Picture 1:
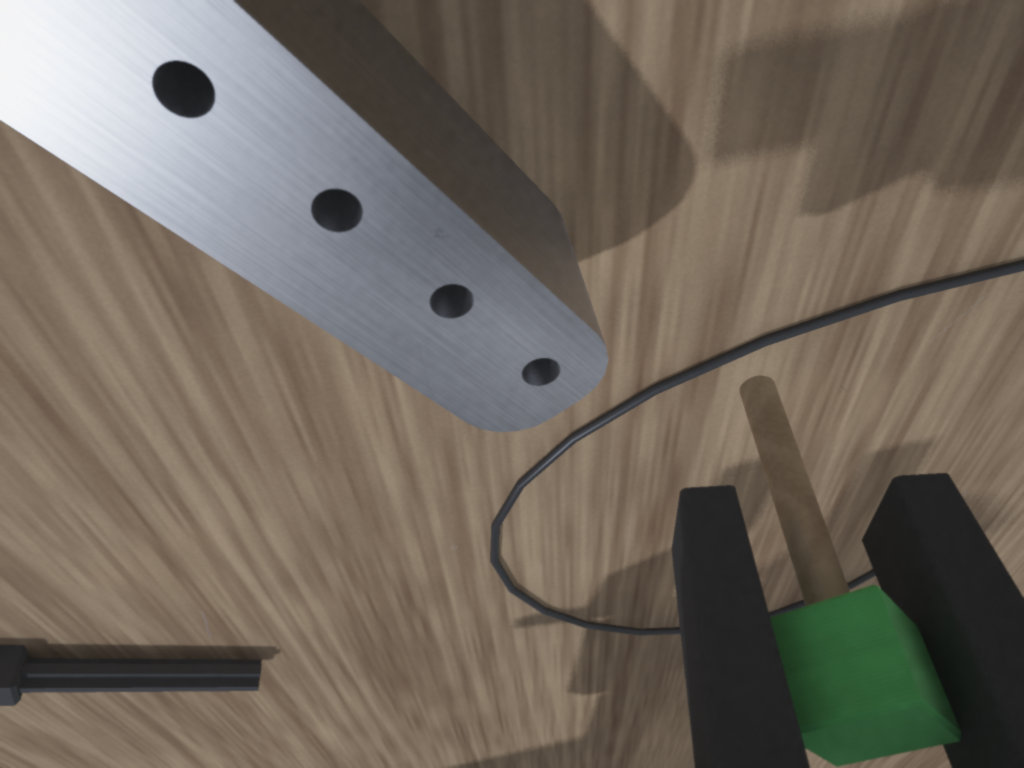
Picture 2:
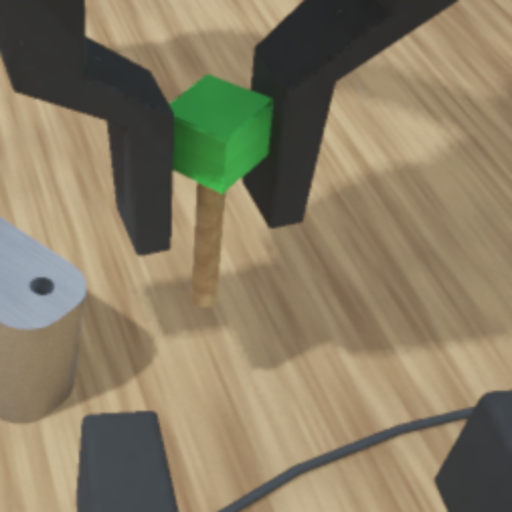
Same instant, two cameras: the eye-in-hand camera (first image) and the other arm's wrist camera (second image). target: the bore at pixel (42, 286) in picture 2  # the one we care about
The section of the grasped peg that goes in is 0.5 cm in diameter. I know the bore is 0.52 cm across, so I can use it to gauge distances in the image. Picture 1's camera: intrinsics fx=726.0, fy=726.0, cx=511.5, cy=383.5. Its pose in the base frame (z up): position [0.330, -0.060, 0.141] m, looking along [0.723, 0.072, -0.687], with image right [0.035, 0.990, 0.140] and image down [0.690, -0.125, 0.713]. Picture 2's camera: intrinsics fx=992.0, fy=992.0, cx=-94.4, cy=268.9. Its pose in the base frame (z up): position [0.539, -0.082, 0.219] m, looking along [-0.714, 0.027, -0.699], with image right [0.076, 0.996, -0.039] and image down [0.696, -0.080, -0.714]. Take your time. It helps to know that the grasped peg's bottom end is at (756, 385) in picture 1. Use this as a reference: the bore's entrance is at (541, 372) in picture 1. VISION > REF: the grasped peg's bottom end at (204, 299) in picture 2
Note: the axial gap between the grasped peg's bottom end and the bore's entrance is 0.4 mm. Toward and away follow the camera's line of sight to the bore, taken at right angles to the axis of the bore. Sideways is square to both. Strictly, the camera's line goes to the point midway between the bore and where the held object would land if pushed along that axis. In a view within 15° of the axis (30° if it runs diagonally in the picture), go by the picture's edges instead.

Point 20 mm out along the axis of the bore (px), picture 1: (570, 495)
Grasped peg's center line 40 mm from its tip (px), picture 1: (848, 660)
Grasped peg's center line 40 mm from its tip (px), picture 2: (214, 141)
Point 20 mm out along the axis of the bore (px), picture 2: (48, 212)
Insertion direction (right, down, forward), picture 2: [0.04, 0.71, 0.70]
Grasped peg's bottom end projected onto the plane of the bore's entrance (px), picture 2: (203, 300)
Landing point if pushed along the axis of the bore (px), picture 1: (755, 383)
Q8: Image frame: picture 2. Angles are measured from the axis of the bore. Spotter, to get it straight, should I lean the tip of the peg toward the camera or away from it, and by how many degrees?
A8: Toward the camera, 2.6°
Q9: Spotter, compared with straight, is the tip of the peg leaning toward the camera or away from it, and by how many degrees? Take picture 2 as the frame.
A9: Away from the camera, 2.6°
